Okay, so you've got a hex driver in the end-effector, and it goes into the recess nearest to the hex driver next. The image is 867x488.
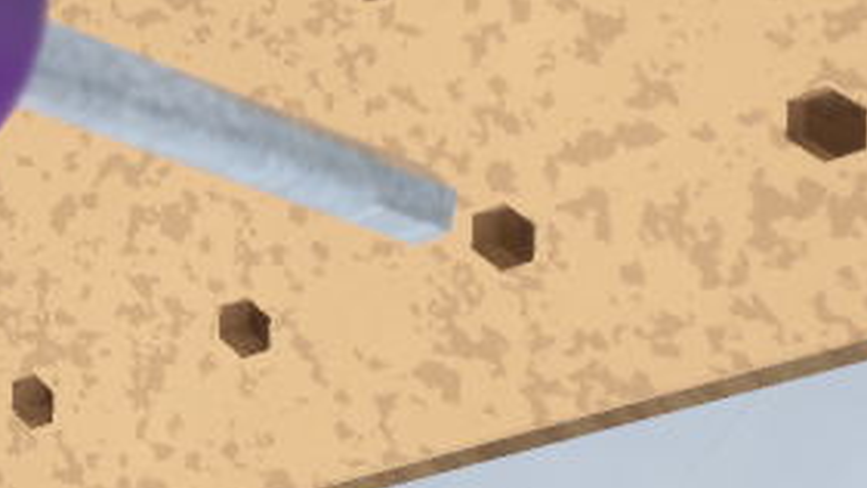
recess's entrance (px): (503, 237)
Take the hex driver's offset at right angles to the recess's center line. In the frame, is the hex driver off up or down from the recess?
up
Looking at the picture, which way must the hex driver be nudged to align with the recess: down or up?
Down
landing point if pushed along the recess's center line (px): (594, 186)
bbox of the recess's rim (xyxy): [471, 204, 535, 270]
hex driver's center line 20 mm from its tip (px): (256, 145)
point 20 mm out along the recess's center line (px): (425, 250)
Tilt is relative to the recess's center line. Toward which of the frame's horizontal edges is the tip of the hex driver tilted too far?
Toward the bottom edge
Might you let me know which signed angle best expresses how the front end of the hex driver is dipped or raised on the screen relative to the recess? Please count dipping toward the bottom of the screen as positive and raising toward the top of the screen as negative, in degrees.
+18°
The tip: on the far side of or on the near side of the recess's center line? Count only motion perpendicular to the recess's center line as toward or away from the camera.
near side
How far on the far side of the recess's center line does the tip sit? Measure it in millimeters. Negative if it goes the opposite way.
-9.8
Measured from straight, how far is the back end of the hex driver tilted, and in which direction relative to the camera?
11°, away from the camera
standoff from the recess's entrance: 42.4 mm
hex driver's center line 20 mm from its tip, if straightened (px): (316, 220)
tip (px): (425, 207)
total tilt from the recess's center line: 21°
